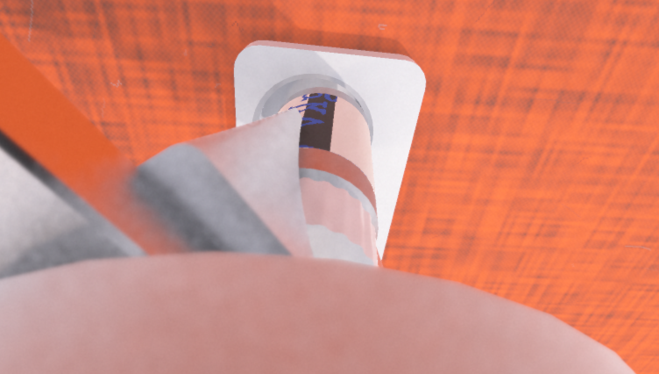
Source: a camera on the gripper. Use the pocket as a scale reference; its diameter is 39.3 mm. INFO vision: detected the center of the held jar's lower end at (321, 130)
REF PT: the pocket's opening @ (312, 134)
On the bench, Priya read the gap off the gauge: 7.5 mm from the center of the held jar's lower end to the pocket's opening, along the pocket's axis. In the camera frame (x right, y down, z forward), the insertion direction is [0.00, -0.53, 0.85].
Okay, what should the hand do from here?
Swing the held jar's back end 3.5 deg right and 2.3 deg to the near side, pivoting on its leading end. Move the held jar 3.0 mm left and 5.1 mm to the far side. Then guide it straight in.
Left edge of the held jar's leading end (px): (281, 127)
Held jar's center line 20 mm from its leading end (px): (316, 162)
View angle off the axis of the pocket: 24.8 deg
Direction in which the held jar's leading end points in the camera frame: [0.06, -0.55, 0.83]
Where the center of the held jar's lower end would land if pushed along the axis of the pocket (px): (322, 122)
